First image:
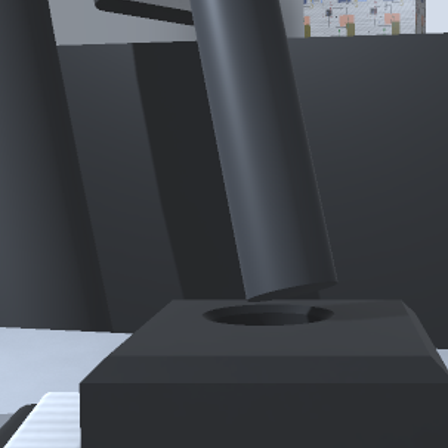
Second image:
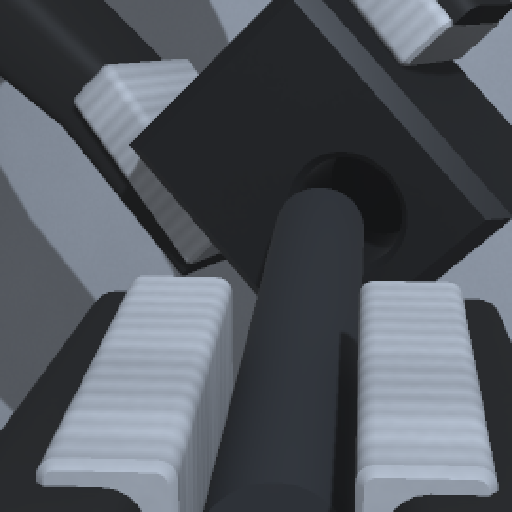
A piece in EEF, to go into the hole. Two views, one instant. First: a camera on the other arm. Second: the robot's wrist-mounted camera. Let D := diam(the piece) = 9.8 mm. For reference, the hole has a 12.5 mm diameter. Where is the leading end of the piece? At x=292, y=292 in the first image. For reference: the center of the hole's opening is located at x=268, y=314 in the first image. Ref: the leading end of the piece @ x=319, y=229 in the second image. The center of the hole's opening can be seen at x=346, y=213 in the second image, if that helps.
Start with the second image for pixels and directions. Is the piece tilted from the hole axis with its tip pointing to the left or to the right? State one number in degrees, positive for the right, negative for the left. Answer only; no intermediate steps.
-18
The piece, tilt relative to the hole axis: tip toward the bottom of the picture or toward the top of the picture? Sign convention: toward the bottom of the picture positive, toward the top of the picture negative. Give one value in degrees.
-2
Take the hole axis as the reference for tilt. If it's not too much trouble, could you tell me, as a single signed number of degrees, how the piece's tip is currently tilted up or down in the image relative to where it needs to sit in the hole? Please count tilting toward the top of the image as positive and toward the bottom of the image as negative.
+2°
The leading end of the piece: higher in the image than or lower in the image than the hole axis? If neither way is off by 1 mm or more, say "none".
lower
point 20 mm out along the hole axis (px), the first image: x=267, y=126
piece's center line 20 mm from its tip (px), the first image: x=257, y=114
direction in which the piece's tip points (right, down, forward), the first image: [0.20, 0.97, -0.16]
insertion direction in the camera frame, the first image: [0.00, 1.00, 0.08]
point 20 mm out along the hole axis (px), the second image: x=277, y=273
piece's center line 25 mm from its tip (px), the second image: x=306, y=325
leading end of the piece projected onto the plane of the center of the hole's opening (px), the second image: x=327, y=223
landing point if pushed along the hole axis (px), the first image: x=292, y=315
